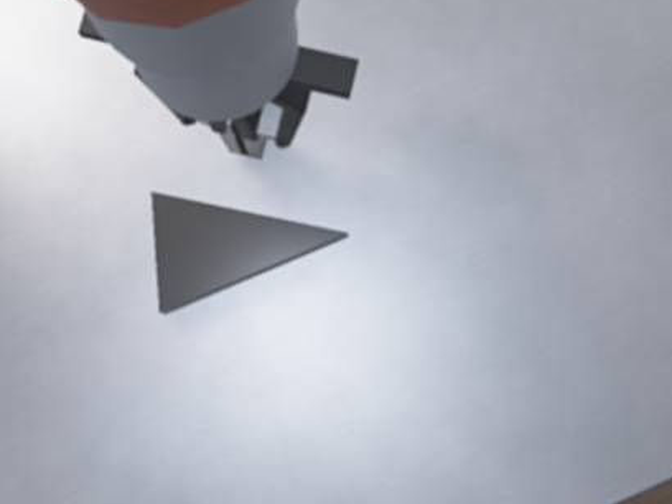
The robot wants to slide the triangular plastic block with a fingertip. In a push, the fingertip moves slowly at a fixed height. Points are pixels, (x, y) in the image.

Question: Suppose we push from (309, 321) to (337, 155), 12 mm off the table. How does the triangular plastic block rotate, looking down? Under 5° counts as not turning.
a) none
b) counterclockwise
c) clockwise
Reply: b

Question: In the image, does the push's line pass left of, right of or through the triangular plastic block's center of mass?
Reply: Right of it

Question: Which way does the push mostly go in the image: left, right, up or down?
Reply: up
